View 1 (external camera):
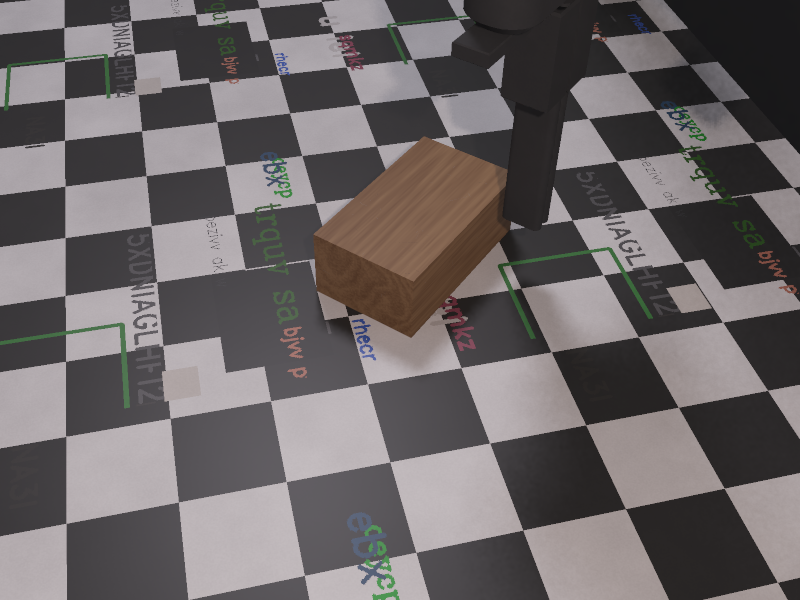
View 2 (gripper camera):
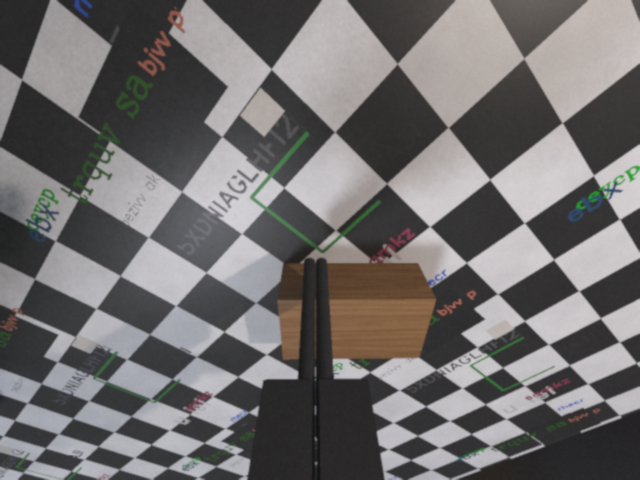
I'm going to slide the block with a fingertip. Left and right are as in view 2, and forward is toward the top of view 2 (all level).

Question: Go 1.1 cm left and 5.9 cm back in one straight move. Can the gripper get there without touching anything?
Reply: No.
